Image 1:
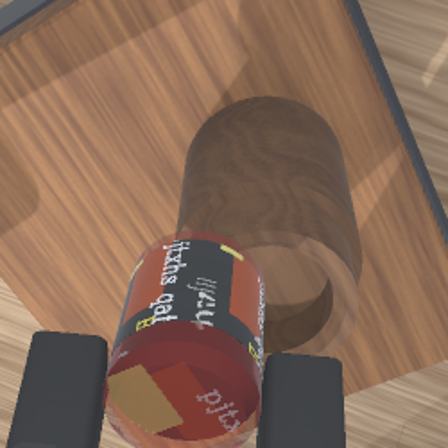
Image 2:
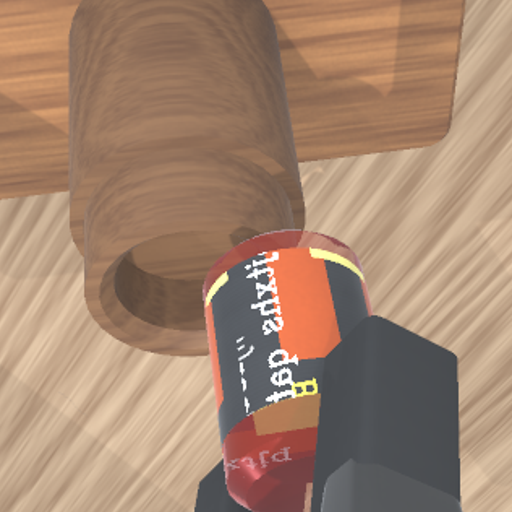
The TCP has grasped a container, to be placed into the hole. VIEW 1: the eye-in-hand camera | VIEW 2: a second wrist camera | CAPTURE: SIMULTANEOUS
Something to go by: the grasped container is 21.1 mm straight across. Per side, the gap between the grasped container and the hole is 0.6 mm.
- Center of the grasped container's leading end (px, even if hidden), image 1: [198, 282]
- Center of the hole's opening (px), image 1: [267, 309]
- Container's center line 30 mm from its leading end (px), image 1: [180, 405]
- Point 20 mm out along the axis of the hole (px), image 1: [270, 386]
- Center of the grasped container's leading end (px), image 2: [281, 275]
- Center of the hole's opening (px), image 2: [195, 295]
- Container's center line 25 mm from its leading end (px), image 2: [310, 438]
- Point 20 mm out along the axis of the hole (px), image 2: [205, 418]
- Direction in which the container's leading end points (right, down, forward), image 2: [-0.16, -0.86, 0.49]
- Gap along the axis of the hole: 4 mm
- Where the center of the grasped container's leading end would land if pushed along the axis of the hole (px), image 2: [278, 254]
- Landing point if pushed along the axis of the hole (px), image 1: [199, 270]
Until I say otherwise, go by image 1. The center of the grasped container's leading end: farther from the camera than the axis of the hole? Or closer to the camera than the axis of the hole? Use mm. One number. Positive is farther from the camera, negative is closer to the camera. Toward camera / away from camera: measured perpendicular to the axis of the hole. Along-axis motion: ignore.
-8
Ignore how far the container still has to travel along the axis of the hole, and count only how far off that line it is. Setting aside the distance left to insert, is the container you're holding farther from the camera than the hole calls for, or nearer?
Nearer
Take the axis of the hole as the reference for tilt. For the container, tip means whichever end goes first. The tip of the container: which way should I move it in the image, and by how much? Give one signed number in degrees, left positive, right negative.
2°
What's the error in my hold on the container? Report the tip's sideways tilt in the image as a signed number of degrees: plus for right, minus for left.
2°
